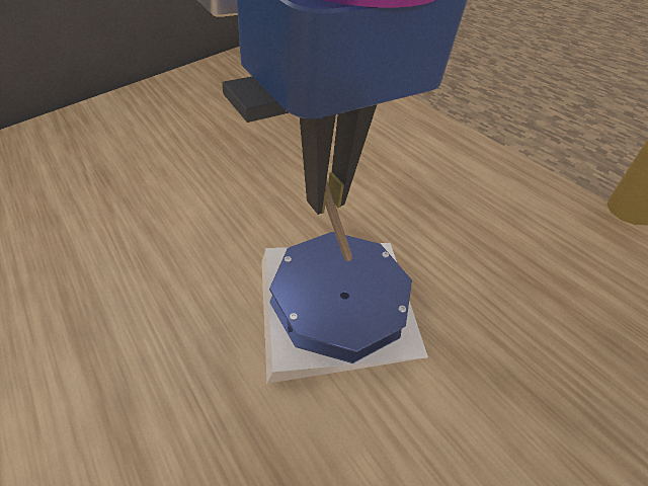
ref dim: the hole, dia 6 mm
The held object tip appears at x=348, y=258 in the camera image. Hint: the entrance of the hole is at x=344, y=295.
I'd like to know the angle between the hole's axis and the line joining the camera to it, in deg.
35°
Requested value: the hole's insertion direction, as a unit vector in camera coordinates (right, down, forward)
[-0.09, 0.67, 0.74]
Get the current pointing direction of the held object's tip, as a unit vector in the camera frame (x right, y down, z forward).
[0.27, 0.71, 0.65]
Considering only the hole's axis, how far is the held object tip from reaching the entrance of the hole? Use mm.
39.2 mm
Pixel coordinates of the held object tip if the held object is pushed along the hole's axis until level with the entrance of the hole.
x=341, y=293
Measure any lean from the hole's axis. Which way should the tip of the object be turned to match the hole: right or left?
Left
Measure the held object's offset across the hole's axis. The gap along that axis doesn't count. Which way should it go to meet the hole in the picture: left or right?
Right
